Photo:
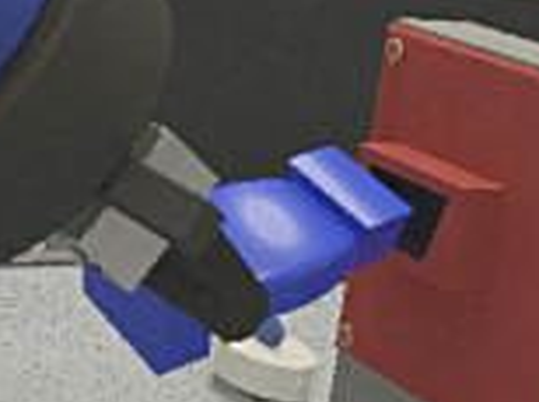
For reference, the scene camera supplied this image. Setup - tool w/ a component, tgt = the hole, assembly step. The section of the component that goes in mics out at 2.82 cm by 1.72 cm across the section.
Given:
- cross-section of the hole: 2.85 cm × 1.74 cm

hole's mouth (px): (401,214)
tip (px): (368,205)
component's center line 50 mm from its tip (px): (195,269)
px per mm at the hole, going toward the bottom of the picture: 4.3
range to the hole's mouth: 39.9 cm
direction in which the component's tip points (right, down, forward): [0.88, -0.21, 0.42]
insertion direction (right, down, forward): [0.89, 0.07, 0.45]
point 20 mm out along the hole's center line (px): (335,215)
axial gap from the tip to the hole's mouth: 8.4 mm
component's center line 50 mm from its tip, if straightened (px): (193,207)
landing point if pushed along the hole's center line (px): (396,205)
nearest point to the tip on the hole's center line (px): (374,215)
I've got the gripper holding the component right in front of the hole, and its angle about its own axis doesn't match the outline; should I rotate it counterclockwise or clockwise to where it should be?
Rotate it 16.0° counterclockwise.
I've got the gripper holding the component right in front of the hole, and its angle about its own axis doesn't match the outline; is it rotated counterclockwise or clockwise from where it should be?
It's rotated 16.0° clockwise from where it should be.
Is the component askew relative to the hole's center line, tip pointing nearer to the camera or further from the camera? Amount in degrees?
nearer, 3.6°
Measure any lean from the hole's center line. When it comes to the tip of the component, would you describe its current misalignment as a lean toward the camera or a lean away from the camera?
Toward
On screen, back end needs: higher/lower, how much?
Higher, 15.8°
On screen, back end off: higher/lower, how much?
Lower, 15.8°
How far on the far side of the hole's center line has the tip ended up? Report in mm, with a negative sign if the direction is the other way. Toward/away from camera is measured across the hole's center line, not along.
1.7
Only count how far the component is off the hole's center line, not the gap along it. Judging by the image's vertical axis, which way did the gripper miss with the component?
Up
